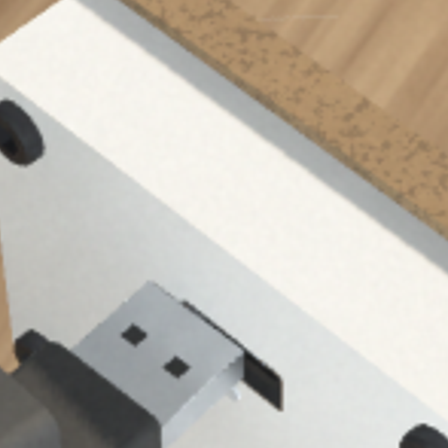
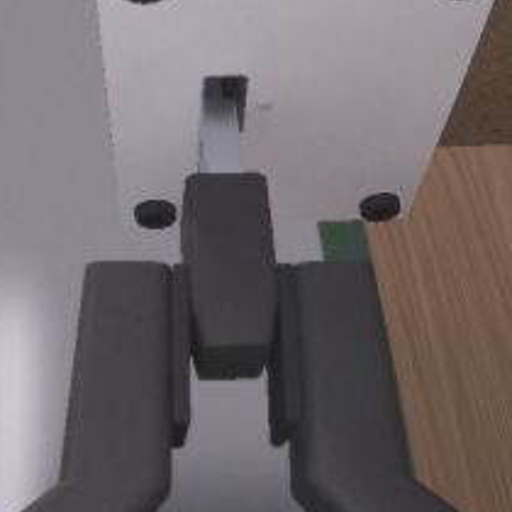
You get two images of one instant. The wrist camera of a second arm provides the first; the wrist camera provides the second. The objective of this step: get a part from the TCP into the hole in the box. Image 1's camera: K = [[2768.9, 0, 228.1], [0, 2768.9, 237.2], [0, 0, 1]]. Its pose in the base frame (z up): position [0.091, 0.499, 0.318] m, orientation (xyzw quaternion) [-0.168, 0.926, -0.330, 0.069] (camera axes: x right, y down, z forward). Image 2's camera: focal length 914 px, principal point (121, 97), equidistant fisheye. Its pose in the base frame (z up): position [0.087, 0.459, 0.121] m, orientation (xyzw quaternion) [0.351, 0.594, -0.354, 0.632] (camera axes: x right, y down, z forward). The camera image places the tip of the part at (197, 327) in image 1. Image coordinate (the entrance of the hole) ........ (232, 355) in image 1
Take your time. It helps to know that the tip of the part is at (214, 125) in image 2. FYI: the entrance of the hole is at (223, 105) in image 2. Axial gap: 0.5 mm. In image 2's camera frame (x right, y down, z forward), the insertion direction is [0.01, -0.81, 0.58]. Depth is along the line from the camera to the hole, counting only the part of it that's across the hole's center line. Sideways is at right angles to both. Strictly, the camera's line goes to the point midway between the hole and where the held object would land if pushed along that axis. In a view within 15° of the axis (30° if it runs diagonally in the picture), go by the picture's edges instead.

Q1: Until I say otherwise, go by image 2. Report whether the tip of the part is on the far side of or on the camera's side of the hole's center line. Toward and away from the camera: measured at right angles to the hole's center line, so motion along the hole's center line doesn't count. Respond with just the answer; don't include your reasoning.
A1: Far side

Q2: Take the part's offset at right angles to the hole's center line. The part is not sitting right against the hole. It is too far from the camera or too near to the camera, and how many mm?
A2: Too far from the camera, by 4 mm.

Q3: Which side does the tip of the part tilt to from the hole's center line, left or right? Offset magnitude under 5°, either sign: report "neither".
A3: neither

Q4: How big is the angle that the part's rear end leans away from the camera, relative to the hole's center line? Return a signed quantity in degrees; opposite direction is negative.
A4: -3

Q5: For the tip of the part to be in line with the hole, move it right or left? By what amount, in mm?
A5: Right, 1 mm

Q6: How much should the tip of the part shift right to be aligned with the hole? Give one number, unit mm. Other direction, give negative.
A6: 1
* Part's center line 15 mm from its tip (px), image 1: (85, 428)
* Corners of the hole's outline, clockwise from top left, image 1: (183, 299), (281, 377), (281, 411), (184, 334)
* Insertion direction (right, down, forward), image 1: [0.71, -0.55, 0.44]
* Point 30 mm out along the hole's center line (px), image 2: (236, 321)
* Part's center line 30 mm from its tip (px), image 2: (231, 332)
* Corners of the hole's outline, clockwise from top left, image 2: (204, 76), (246, 76), (240, 131), (202, 132)
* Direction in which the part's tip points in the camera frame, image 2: [-0.01, -0.78, 0.62]
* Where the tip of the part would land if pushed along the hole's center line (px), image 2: (214, 122)
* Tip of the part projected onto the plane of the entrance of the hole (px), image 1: (201, 324)

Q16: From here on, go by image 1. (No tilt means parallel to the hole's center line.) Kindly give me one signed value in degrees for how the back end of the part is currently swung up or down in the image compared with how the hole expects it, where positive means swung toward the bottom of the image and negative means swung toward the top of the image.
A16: +3°
